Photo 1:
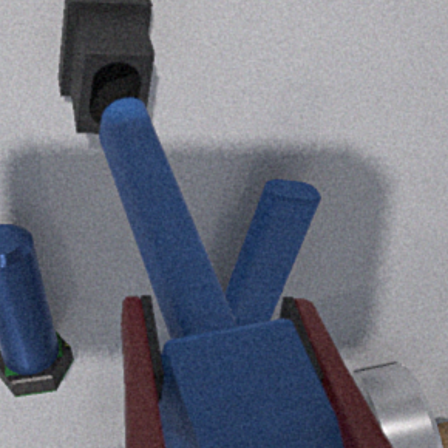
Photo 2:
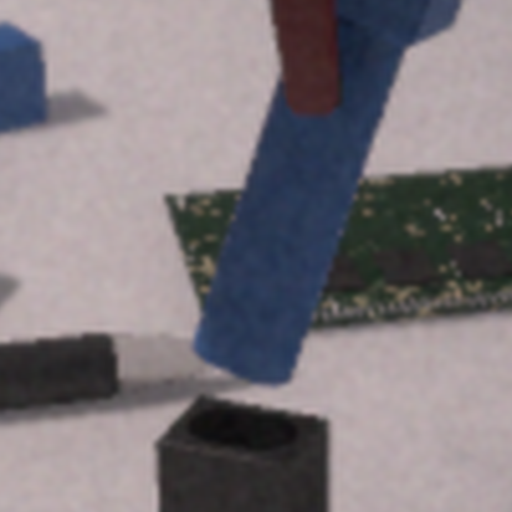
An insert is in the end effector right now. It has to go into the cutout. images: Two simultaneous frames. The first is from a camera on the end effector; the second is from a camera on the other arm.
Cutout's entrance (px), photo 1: x=114, y=95
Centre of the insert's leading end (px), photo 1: x=120, y=120
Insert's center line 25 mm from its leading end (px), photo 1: x=163, y=230
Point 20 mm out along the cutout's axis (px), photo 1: x=128, y=154
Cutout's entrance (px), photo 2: x=242, y=428
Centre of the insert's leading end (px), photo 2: x=240, y=366
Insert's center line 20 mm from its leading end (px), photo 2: x=287, y=225
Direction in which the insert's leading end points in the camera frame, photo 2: [-0.32, 0.86, 0.39]
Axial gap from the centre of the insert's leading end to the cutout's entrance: 0.009 m
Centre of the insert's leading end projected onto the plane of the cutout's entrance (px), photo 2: x=242, y=428
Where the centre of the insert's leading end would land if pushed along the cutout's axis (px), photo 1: x=115, y=95
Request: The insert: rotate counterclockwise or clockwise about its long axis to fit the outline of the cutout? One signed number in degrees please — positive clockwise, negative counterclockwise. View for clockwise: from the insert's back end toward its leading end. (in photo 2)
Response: 3
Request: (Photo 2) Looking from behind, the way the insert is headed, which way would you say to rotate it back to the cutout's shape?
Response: Clockwise.
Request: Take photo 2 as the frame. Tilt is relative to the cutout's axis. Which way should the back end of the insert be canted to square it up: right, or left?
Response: It should be canted left.
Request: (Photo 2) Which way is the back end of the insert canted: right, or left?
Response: It's canted right.
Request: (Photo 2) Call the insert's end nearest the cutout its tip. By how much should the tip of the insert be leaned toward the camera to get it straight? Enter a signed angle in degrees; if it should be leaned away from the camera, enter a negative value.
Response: -4°
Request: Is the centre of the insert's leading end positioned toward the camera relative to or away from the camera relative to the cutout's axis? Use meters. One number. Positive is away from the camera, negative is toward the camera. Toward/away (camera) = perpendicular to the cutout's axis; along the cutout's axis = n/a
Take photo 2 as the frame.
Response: 0.000
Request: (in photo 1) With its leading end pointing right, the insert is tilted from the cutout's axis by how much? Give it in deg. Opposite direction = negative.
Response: -7
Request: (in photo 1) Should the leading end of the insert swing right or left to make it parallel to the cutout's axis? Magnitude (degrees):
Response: Right, 7°
